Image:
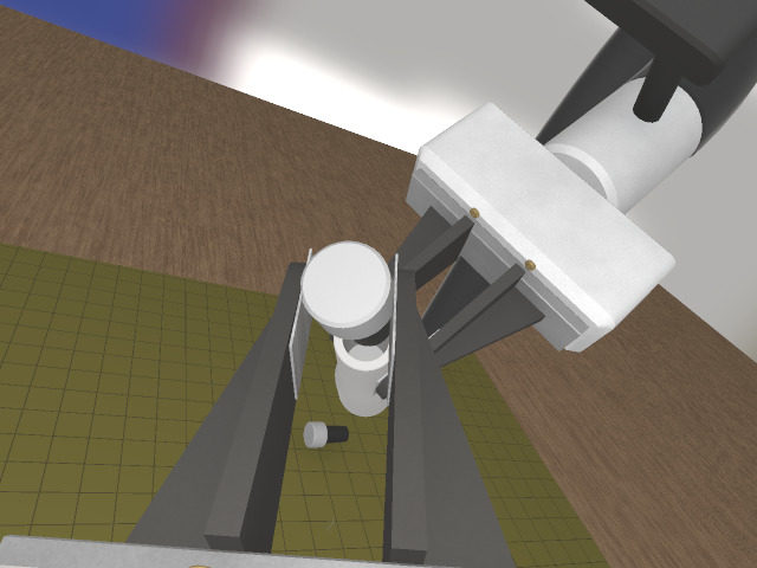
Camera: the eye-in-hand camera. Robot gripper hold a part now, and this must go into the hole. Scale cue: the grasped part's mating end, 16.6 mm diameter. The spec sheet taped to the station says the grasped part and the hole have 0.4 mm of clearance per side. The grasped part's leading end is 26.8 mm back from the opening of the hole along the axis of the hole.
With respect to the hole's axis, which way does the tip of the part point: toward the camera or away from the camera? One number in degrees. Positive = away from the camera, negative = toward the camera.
2
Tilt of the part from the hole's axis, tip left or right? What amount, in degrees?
10° right
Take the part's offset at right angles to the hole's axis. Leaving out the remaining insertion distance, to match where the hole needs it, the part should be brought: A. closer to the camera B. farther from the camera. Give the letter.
B
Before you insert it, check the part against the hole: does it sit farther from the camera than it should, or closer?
Closer
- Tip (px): (369, 323)
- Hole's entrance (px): (365, 338)
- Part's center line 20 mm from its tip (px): (357, 304)
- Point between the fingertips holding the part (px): (353, 279)
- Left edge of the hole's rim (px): (342, 338)
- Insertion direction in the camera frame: [-0.01, 0.37, 0.93]
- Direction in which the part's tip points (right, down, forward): [0.16, 0.33, 0.93]
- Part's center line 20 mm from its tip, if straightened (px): (370, 301)
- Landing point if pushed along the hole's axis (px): (368, 345)
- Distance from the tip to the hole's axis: 3 mm
